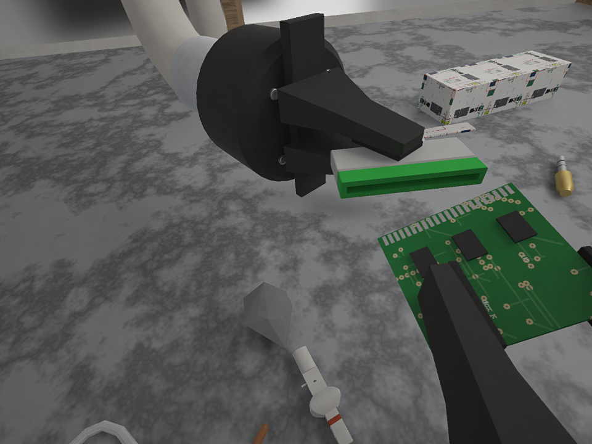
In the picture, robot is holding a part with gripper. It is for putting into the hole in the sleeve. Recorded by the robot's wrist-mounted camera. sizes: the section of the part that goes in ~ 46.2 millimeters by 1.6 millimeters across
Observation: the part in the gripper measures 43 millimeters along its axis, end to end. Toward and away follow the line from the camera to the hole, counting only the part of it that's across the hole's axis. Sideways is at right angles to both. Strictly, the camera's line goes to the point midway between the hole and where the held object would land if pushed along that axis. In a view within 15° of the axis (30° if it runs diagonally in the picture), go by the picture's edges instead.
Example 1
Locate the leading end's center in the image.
(441, 212)
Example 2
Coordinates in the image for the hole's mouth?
(413, 183)
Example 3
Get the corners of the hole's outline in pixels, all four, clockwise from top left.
(346, 187), (480, 172), (477, 179), (346, 193)
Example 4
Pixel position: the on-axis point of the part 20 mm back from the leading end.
(475, 263)
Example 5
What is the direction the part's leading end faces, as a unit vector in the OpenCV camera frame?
[-0.24, -0.78, 0.58]
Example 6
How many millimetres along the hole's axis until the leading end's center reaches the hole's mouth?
10.8 mm
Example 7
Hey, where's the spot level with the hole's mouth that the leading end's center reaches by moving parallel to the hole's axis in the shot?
(428, 193)
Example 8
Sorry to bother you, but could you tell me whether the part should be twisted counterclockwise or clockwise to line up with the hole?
Clockwise
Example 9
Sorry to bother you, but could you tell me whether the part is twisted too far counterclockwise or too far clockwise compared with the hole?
Counterclockwise
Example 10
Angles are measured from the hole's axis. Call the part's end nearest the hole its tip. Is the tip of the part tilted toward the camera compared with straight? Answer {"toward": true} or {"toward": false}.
{"toward": true}
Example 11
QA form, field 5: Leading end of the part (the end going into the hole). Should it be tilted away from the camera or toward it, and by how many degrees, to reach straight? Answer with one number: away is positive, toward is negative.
14°
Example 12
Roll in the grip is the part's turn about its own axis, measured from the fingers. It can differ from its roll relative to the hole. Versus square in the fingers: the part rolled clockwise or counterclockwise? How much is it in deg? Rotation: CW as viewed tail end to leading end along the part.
counterclockwise, 20°
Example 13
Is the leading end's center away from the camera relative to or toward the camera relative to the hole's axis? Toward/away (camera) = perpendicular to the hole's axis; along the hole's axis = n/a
away
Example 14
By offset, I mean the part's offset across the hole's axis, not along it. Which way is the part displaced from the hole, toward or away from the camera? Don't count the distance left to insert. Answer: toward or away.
away
